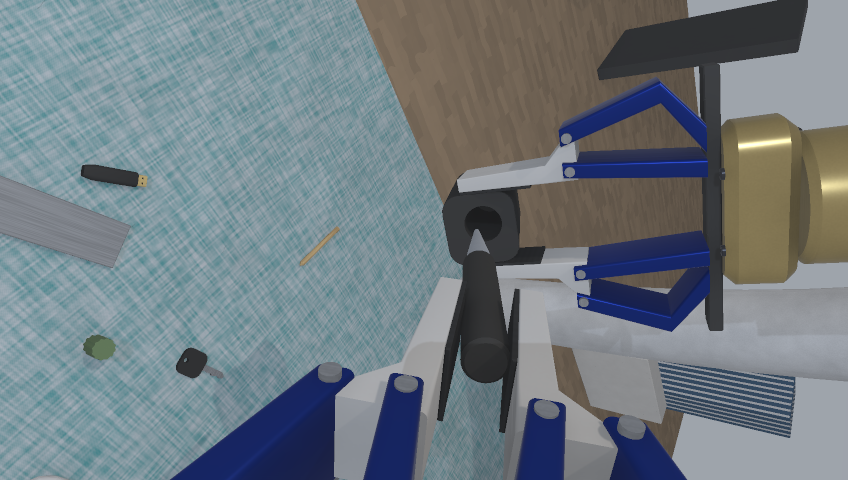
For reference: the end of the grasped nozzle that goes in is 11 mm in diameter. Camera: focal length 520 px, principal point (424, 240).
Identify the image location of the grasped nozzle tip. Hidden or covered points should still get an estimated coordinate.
(476, 231)
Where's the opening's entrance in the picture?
(483, 223)
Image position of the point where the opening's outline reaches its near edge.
(487, 206)
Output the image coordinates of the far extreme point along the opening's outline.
(478, 240)
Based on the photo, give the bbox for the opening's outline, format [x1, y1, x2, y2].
[464, 206, 502, 241]
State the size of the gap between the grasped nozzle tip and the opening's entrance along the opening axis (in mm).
15.9
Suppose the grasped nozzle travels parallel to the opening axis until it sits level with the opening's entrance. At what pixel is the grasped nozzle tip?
(479, 220)
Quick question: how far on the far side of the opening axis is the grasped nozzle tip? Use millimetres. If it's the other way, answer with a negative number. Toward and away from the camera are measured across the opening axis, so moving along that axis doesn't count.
-1.4
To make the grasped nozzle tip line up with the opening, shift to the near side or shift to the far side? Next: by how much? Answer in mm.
1.4 mm to the far side
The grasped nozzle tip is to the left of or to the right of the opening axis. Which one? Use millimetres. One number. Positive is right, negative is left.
-2.2
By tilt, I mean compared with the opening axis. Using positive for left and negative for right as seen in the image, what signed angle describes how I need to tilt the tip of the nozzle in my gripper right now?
-4.6°
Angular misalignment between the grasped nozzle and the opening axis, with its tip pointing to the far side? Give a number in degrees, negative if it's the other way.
6.2
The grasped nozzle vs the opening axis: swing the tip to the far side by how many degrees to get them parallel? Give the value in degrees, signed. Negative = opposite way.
-6.2
